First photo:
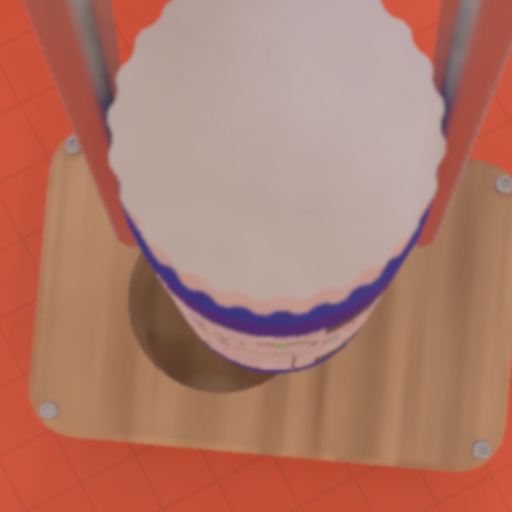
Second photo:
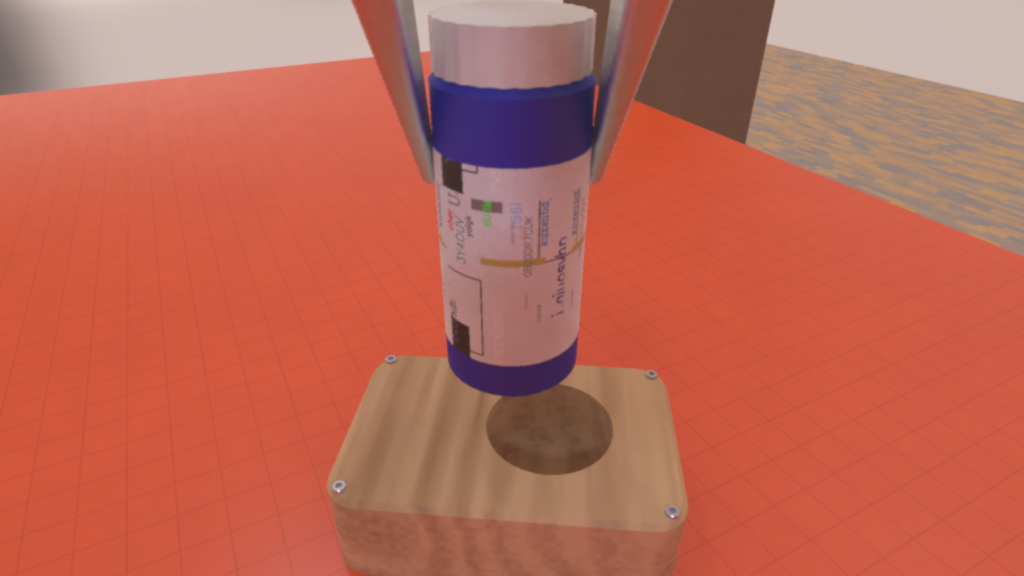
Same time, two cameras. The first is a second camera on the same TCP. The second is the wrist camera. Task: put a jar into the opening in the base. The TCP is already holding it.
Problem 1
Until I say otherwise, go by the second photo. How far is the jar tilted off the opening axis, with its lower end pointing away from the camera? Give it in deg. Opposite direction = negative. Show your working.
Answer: If it were straight, the jar would be seen about 51° from end-on
It's seen about 51° from end-on
Its upper end leans 51 - 51 = 0°
So: 0
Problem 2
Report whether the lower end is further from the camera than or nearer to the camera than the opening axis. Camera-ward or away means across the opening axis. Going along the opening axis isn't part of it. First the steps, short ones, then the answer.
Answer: Lower end at [511, 357], opening at [549, 425]
Gap along the axis ≈ 29.1 mm
Pushed straight in, it lands at [511, 426]
Its miss has a component of 2.6 px nearer to the camera
Scale that way ≈ 2.17 px/mm
Offset = 2.6 / 2.17 = 1.2 mm
So: Nearer
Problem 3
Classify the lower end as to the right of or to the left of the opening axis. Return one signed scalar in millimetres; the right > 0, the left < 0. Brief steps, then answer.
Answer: Lower end at [511, 357], opening at [549, 425]
Gap along the axis ≈ 29.1 mm
Pushed straight in, it lands at [511, 426]
Its miss has a component of 37.3 px to the left
Scale that way ≈ 3.01 px/mm
Offset = 37.3 / 3.01 = 12.4 mm
So: -12.4
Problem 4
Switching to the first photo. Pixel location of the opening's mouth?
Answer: [221, 299]
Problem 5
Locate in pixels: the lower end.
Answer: [276, 275]
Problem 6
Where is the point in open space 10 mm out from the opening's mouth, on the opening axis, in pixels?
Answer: [219, 293]
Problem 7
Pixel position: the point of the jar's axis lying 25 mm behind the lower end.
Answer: [276, 253]
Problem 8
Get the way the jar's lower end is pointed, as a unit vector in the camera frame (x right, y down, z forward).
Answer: [0.00, 0.02, 1.00]
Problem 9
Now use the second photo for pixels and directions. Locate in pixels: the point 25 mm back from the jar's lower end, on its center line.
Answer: [511, 288]
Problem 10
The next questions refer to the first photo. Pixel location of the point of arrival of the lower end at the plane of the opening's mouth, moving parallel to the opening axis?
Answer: [276, 296]
